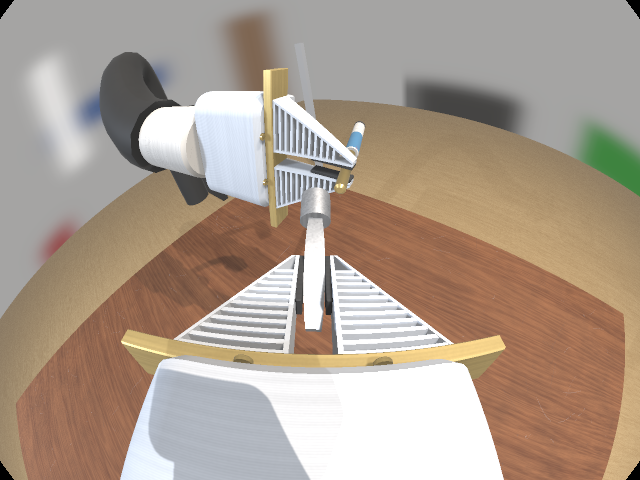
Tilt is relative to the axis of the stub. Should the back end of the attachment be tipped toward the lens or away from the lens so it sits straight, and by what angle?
Toward the lens, 13°
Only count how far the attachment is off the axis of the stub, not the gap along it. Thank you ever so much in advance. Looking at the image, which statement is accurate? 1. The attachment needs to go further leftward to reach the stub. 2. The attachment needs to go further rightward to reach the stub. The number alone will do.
2
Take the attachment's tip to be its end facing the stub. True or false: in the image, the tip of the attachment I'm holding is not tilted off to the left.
False
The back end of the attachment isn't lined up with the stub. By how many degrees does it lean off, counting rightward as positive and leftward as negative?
+16°
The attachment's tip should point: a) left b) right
b
